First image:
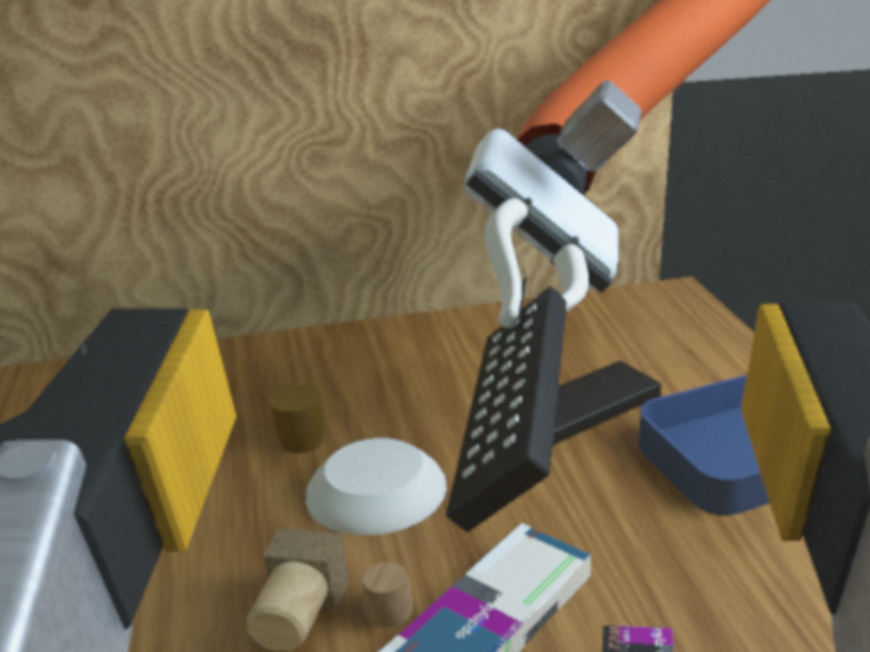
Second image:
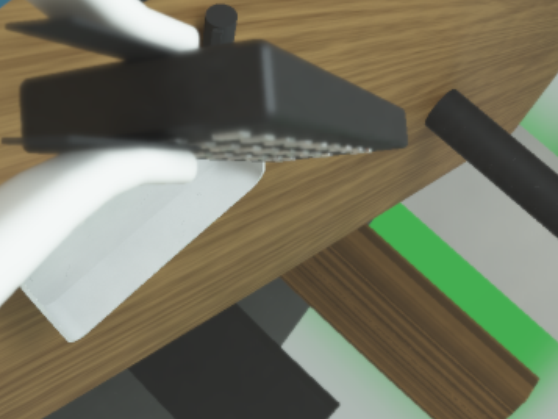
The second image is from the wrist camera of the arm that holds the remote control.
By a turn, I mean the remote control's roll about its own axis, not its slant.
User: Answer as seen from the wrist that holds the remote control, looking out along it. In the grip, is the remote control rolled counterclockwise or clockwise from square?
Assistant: counterclockwise
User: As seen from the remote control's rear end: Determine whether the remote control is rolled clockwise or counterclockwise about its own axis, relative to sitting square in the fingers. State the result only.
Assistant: counterclockwise
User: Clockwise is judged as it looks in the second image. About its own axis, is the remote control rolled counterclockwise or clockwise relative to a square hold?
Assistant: counterclockwise
